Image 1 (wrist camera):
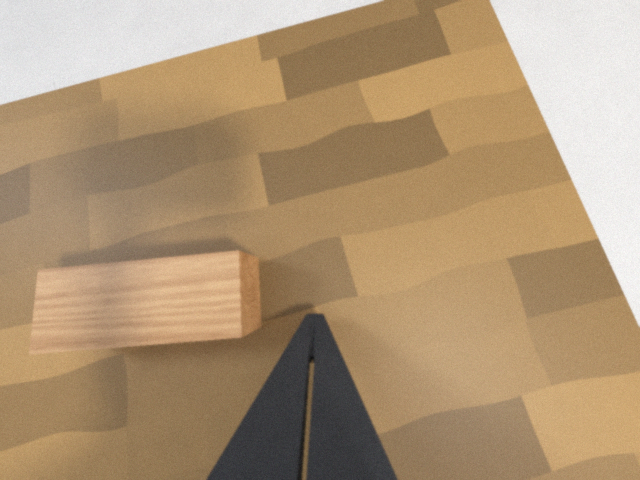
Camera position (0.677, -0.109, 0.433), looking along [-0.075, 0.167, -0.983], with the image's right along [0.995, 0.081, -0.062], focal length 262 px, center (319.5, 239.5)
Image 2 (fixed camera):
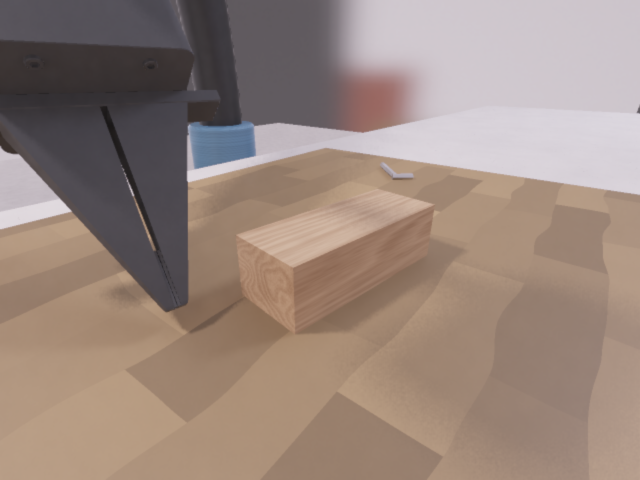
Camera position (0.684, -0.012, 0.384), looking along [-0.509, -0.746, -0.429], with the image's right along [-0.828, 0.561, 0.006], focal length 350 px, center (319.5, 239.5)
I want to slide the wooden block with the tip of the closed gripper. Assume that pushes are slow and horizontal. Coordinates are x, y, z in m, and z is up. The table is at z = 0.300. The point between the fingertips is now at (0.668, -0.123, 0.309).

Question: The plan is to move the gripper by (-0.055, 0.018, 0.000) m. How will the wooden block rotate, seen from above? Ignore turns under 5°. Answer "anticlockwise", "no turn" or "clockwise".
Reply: anticlockwise
